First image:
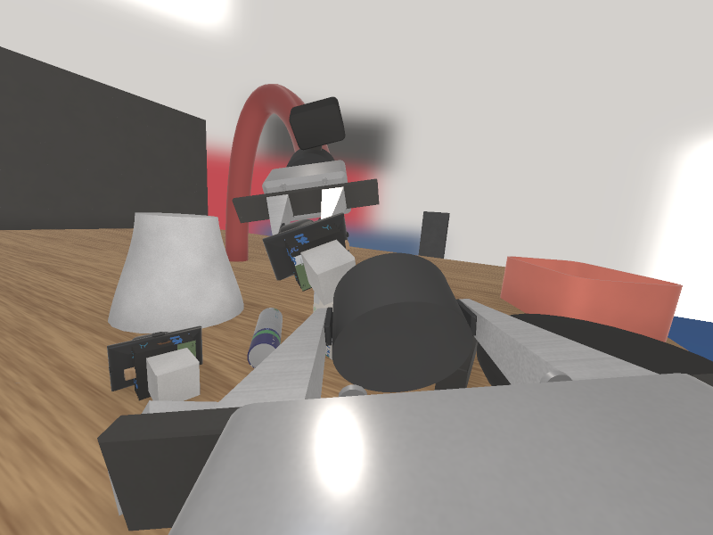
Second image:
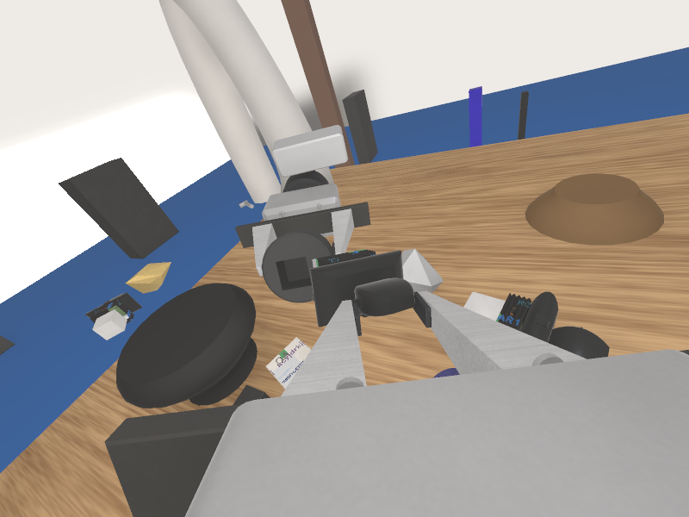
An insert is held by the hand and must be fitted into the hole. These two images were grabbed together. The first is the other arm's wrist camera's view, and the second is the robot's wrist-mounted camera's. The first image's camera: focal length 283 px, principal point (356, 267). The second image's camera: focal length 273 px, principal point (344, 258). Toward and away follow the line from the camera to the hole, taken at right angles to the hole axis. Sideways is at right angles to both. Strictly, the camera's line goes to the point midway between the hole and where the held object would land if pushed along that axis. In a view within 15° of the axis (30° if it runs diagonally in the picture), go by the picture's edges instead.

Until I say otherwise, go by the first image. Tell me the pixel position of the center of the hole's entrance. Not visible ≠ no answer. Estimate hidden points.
(397, 302)
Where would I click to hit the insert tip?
(339, 282)
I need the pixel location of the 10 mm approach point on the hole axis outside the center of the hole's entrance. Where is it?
(393, 288)
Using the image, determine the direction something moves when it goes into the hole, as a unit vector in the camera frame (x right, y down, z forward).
[0.05, 0.58, -0.81]
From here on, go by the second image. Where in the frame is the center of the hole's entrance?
(293, 273)
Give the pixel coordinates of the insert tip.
(329, 272)
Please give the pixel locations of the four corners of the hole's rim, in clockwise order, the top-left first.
(275, 261), (305, 256), (311, 285), (282, 290)
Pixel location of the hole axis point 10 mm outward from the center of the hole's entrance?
(291, 277)
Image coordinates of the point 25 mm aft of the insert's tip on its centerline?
(346, 279)
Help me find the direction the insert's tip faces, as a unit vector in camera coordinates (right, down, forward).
[-0.43, -0.12, 0.89]
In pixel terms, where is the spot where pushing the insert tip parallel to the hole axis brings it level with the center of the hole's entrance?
(330, 266)
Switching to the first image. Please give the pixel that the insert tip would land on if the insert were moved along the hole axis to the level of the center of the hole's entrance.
(339, 305)
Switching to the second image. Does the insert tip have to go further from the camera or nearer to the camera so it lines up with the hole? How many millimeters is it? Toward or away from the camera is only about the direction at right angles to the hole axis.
15.2 mm further
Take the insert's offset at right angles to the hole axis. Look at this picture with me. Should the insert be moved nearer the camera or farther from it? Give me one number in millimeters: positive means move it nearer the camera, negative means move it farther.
-15.2 mm
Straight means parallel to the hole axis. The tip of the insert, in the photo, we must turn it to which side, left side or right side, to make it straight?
right
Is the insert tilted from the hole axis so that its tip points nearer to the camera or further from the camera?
Further
